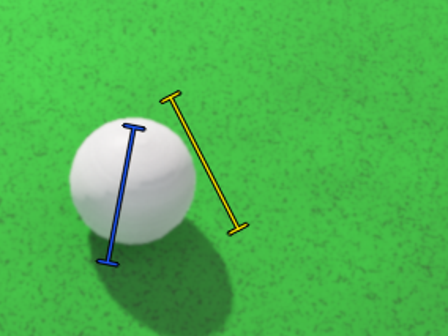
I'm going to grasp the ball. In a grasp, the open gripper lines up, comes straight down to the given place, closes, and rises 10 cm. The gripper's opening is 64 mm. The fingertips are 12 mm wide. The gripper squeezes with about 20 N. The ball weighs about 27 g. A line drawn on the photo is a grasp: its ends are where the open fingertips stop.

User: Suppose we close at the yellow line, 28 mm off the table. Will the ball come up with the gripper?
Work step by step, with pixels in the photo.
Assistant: Open fingertips: (170, 97) and (238, 228)
Way in: clear.
The fingers overlap it by 5 mm from their tips.
They only catch its edge, so the first finger pushes it aside.
Answer: No.
